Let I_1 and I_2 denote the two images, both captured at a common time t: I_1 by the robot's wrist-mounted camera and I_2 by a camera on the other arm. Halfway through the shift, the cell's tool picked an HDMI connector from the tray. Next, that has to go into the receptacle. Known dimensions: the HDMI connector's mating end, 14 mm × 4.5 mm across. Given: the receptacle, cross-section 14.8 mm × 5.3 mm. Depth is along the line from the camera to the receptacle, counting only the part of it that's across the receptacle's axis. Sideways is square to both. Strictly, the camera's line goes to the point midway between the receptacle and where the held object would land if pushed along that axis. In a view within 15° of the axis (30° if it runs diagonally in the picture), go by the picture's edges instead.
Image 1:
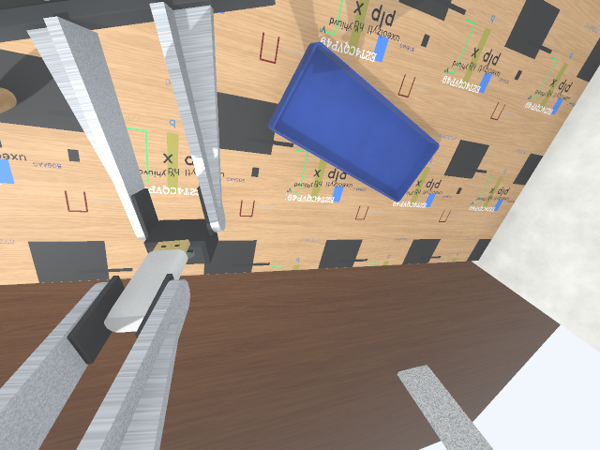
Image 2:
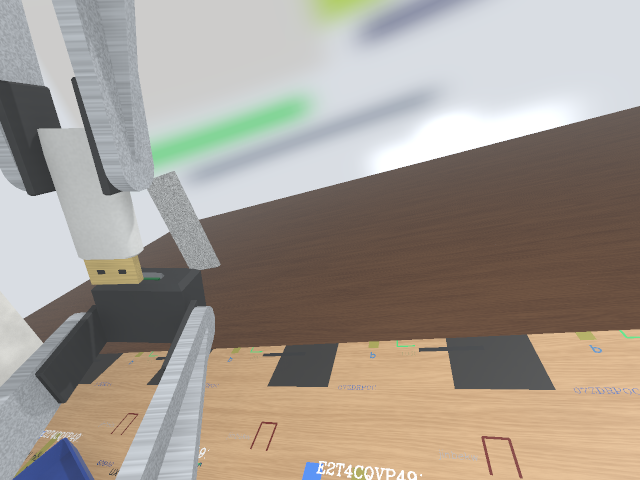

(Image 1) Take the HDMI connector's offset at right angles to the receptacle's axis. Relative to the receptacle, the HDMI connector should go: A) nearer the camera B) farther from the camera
B
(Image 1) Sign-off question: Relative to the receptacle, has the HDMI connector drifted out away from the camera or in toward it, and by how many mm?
In toward the camera, 7.7 mm
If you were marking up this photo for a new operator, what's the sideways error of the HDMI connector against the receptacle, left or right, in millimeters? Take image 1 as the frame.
Left, 4.0 mm
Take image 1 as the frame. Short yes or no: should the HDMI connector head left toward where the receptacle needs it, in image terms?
No
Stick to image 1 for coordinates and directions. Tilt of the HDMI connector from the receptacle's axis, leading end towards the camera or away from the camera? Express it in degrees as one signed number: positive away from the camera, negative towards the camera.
+1
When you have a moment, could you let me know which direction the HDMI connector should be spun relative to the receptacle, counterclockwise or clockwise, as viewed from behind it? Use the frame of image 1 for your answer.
Clockwise
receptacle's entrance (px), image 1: (179, 254)
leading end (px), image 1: (175, 244)
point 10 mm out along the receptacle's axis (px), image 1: (172, 268)
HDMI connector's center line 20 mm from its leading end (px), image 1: (158, 274)
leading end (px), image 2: (120, 280)
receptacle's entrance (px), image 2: (142, 276)
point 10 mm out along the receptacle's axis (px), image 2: (135, 248)
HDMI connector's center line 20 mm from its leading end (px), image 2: (102, 218)
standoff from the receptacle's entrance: 3.0 mm
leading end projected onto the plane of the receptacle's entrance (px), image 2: (122, 289)
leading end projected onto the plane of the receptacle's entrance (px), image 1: (177, 240)
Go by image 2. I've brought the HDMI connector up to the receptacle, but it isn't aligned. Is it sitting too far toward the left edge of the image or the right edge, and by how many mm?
The left edge, 6.1 mm
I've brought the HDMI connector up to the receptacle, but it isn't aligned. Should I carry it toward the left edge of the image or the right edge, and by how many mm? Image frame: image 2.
The right edge, 6.1 mm
